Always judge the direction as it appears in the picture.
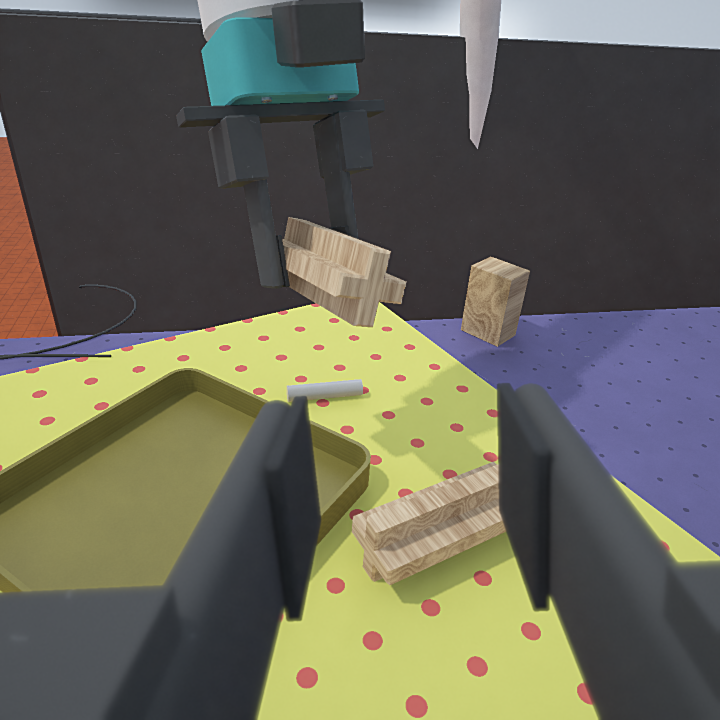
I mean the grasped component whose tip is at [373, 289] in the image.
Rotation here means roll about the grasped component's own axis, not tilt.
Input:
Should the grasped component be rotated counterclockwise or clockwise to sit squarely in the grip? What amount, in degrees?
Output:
Counterclockwise, 17°
